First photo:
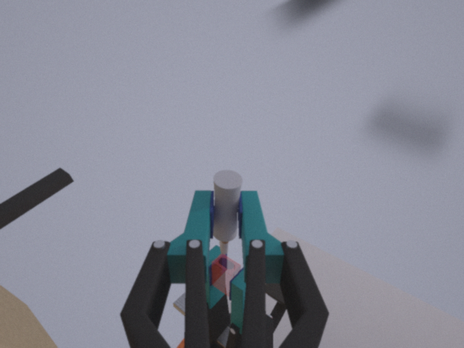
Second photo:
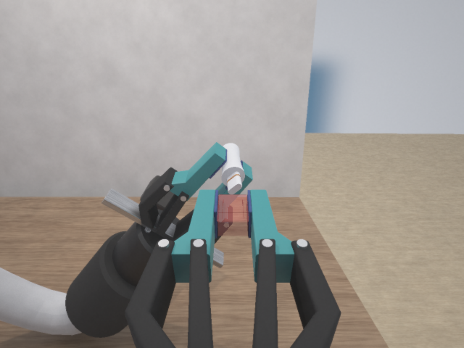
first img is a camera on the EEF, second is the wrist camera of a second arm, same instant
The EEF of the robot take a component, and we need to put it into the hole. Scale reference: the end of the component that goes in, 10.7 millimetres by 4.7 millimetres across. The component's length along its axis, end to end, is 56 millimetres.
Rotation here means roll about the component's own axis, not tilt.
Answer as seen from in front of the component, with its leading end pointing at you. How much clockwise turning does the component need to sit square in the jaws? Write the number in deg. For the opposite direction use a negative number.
-10
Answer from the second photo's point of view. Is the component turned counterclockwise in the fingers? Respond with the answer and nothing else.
No
